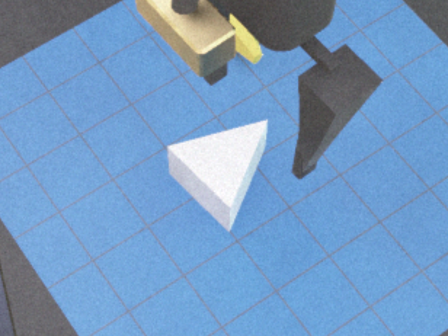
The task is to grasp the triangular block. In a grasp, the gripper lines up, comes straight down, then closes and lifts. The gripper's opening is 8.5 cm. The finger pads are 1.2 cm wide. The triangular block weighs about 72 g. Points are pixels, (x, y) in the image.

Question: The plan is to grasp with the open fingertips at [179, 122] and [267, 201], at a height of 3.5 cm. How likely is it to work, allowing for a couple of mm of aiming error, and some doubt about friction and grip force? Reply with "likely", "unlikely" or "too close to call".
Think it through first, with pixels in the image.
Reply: Way in: clear.
The fingers overlap it by 0.4 cm from their tips.
Width at the pads: 4.7 cm
Once gripped, the pads press on it about 25° from head-on.
Weight: about 72 g
Center of mass: [221, 171], 0.1 cm horizontally from the middle of where it's gripped
The pads can hold that.
Answer: likely
